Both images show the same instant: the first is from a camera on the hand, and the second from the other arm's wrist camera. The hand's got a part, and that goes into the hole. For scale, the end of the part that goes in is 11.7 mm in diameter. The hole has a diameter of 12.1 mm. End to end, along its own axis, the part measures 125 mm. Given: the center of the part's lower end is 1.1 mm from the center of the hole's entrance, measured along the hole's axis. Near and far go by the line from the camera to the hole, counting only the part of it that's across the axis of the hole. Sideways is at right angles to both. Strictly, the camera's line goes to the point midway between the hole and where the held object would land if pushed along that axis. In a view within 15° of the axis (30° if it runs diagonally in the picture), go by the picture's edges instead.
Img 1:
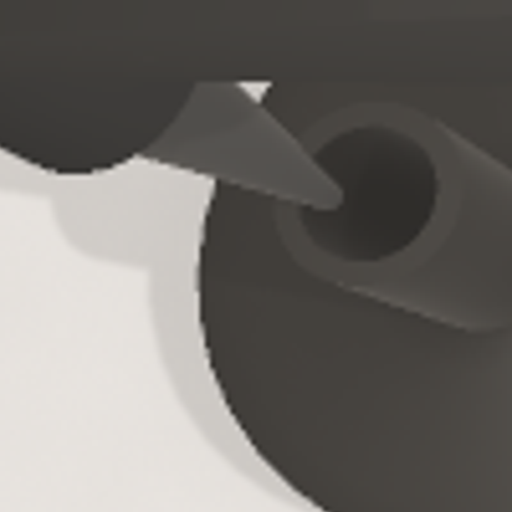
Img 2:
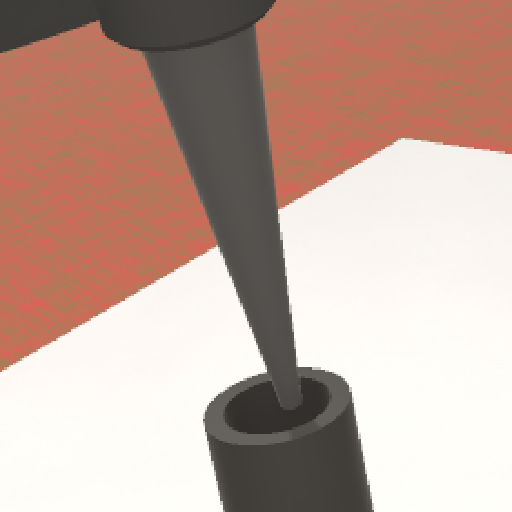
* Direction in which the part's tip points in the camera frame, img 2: [0.16, 0.88, 0.45]
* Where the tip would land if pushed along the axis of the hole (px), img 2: [293, 412]
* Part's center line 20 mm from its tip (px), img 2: [252, 248]
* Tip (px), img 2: [291, 403]
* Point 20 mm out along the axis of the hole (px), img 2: [243, 240]
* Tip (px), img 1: [330, 197]
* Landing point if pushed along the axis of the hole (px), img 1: [334, 199]
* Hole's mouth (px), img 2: [277, 404]
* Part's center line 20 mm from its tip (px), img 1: [242, 145]
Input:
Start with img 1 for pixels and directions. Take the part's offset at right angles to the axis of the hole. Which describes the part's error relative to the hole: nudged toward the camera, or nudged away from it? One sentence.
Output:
It's nudged away from the camera.
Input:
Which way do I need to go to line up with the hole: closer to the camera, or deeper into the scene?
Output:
Closer to the camera.
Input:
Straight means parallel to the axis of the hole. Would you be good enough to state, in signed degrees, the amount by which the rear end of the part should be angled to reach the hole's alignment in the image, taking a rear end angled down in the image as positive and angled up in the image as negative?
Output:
+2°
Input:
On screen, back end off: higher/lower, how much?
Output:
Higher, 2°
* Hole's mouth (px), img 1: [366, 194]
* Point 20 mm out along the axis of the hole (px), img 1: [300, 161]
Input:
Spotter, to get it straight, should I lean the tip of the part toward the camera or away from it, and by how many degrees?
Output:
Away from the camera, 7°
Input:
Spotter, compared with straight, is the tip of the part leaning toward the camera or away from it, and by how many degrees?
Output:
Toward the camera, 7°
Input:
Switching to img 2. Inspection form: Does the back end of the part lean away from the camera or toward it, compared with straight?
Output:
The back end leans 7° toward the camera.
